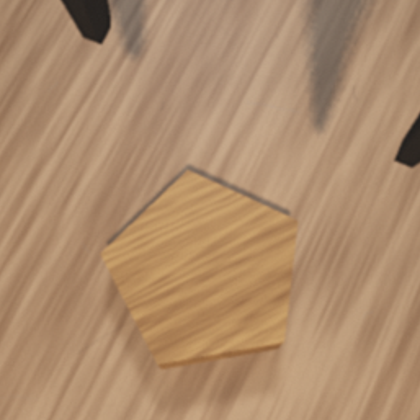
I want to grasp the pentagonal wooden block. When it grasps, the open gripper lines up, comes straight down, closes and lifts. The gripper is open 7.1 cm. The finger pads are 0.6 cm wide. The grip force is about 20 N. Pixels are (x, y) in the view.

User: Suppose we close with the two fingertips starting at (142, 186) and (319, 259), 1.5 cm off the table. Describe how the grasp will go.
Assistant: It's held firmly, and lifts cleanly.
